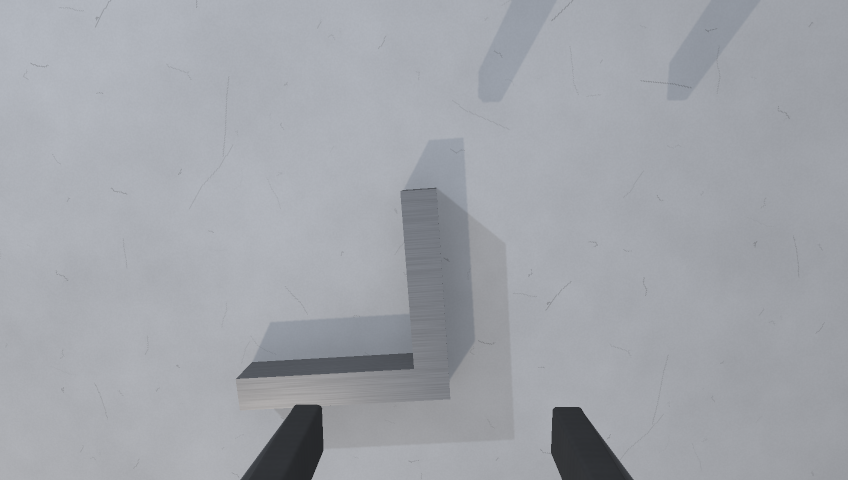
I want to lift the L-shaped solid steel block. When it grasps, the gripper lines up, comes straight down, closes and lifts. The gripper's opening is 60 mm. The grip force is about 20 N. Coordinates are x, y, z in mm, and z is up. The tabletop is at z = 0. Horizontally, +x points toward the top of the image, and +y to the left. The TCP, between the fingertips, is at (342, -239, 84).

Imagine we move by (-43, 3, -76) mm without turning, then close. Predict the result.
The fingers miss it, and close on air.

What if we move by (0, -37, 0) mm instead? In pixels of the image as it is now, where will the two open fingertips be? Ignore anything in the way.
(463, 430) and (695, 432)

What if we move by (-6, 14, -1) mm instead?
(273, 446) and (497, 449)
